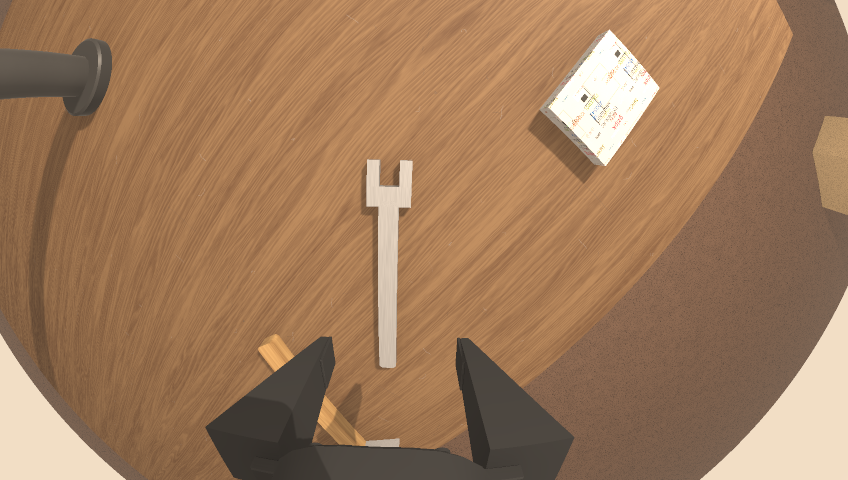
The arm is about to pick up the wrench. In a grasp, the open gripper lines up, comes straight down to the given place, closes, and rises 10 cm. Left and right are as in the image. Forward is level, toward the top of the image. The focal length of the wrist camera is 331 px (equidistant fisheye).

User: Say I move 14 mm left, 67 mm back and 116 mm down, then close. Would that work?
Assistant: Yes

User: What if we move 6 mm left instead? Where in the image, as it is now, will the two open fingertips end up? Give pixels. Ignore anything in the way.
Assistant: (323, 349) and (444, 351)

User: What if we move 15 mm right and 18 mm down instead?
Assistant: (367, 332) and (479, 331)

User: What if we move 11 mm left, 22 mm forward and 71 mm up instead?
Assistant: (248, 416) and (449, 430)

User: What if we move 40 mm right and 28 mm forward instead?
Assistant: (411, 301) and (539, 298)
